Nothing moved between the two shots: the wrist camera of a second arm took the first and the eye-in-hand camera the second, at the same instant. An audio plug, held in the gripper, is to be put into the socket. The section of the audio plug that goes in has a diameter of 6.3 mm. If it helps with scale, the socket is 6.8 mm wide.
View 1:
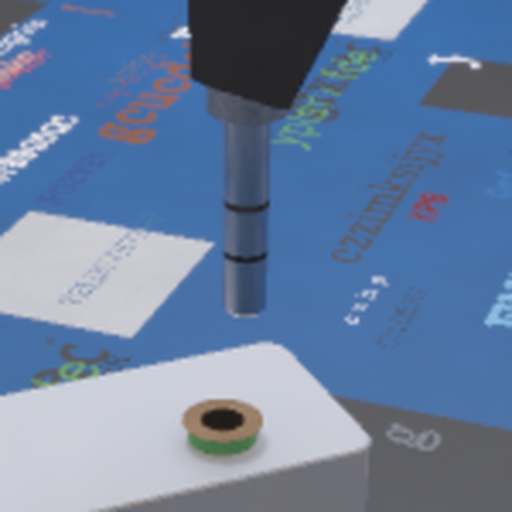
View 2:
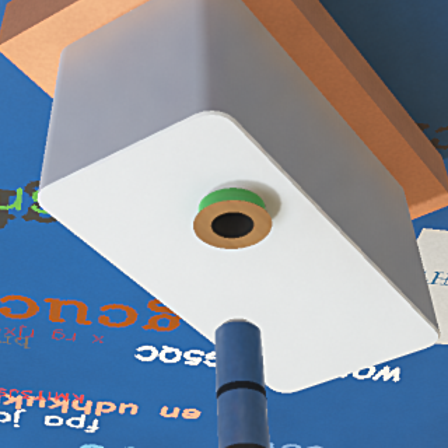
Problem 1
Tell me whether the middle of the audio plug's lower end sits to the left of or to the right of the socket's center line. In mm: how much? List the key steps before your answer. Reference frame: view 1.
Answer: Leading end at (244, 310), socket at (222, 419)
Gap along the axis ≈ 18.6 mm
Pushed straight in, it lands at (241, 420)
Its miss has a component of 19.3 px to the right
Scale that way ≈ 6.6 px/mm
Offset = 19.3 / 6.6 = 2.9 mm
So: right, 2.9 mm
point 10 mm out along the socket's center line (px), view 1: (223, 361)
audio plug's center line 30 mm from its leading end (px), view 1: (248, 109)
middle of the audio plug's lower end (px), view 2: (237, 327)
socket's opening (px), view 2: (232, 225)
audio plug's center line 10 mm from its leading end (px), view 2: (241, 401)
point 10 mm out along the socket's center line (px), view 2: (235, 282)
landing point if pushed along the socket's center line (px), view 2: (231, 213)
